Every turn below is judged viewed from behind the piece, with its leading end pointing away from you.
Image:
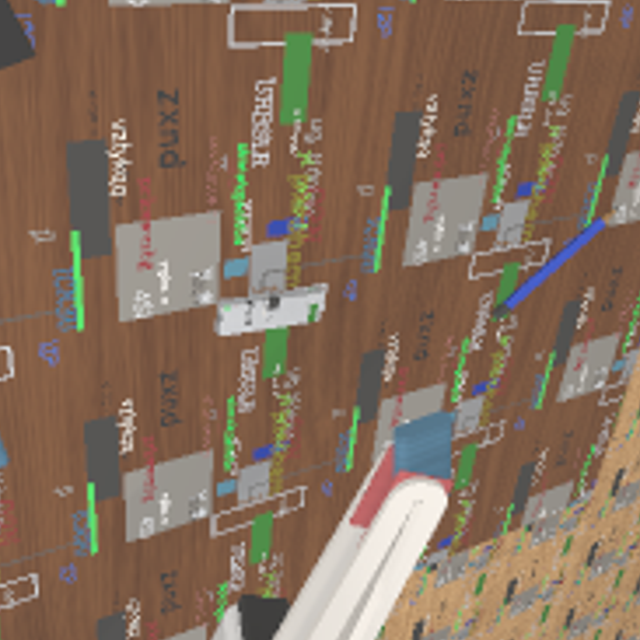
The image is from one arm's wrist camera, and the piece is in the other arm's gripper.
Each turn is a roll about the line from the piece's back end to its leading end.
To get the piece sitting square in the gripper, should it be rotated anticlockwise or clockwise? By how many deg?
Anticlockwise, 19.0°
